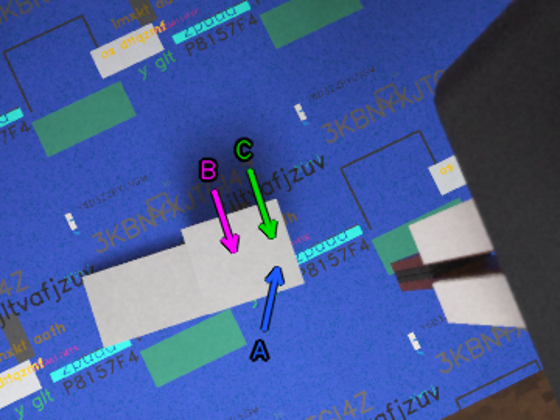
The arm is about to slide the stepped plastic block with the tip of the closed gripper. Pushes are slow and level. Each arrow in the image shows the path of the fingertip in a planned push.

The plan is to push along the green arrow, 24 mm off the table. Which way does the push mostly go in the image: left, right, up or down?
down

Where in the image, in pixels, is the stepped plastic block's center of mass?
(223, 267)

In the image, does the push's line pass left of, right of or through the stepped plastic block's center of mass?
Right of it

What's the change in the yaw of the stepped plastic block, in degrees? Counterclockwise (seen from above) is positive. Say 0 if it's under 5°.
-22
